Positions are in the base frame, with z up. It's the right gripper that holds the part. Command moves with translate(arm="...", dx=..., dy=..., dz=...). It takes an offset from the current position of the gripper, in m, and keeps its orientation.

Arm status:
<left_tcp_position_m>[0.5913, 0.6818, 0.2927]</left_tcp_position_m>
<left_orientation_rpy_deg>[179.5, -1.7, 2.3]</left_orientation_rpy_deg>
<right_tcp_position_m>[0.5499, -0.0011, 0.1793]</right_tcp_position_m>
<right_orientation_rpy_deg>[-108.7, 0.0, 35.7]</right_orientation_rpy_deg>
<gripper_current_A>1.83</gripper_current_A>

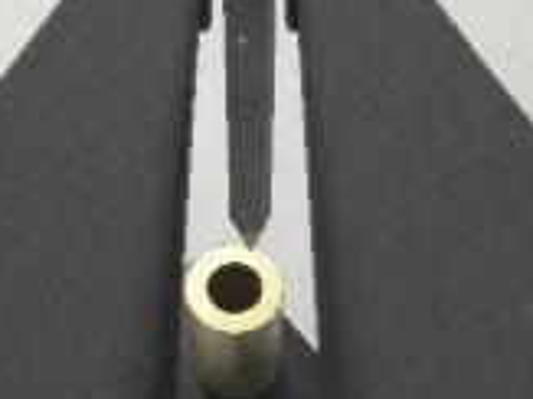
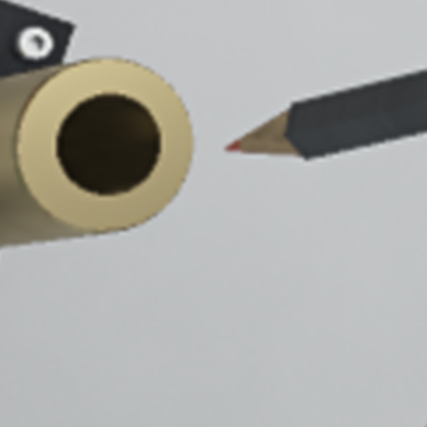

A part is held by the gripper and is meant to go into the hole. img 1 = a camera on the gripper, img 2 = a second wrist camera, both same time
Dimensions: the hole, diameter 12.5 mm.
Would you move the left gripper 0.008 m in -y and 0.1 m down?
translate(arm="left", dx=0.0000, dy=-0.0080, dz=-0.1000)

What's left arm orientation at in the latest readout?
[179.5, -1.7, 2.3]
